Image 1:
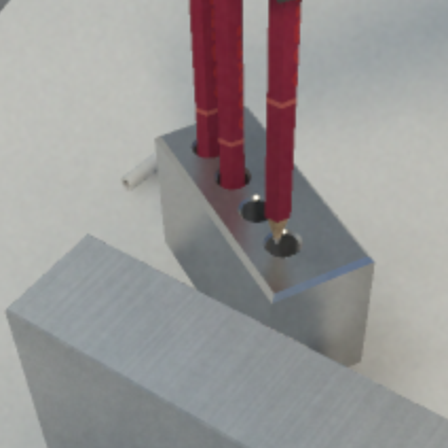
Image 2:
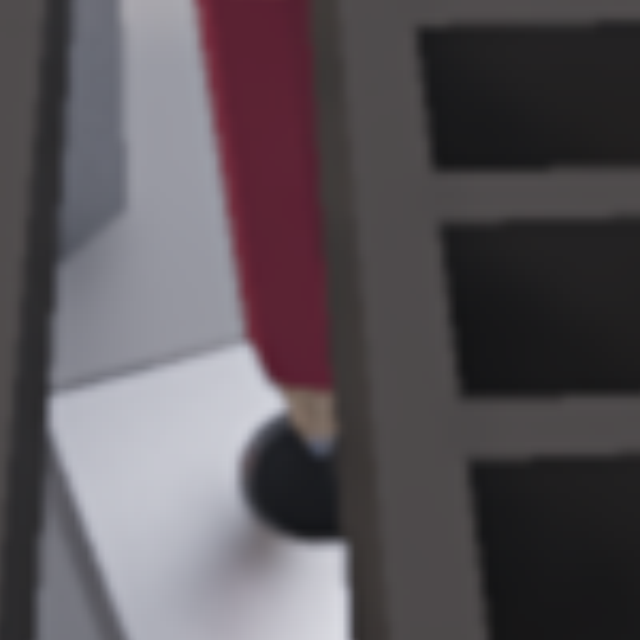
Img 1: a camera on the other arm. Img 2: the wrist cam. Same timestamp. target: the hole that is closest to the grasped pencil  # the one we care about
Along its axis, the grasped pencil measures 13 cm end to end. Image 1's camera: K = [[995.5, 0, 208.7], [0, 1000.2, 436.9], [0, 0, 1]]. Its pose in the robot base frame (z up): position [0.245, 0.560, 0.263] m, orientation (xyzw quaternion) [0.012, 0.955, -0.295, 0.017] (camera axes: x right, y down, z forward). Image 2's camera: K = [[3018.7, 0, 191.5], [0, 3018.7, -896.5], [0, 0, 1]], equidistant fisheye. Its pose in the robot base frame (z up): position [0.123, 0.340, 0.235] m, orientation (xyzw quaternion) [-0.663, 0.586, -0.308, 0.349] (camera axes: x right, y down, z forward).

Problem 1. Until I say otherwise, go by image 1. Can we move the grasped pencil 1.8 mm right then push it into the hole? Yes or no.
No. Tilt the grasped pencil's top 5.5 deg away from the camera, pivoting on its leading end. Then make that move, and push it straight in.
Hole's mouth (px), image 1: (282, 243)
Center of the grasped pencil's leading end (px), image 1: (276, 243)
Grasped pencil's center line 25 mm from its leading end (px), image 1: (278, 184)
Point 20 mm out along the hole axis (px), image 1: (284, 191)
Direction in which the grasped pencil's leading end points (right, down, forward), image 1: [0.04, 0.48, 0.88]
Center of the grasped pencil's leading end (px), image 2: (321, 449)
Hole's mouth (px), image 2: (322, 473)
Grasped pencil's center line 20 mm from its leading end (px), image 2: (302, 294)
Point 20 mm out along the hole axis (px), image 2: (333, 321)
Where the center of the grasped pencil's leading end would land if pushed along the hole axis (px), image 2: (321, 450)
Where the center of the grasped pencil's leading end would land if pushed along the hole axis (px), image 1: (276, 244)
